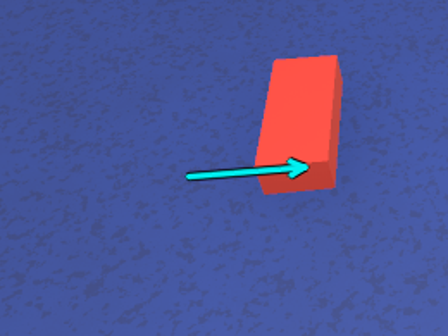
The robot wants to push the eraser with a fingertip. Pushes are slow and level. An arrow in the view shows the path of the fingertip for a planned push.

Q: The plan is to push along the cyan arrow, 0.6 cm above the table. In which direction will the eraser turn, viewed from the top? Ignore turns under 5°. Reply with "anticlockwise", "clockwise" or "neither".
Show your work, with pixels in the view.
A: The push goes from (188, 176) to (304, 167).
In the view, it goes mostly right.
The center of mass is at (302, 120).
The push's line passes below the center of mass.
Pushing right, below the center of mass, turns it counterclockwise.
Answer: anticlockwise
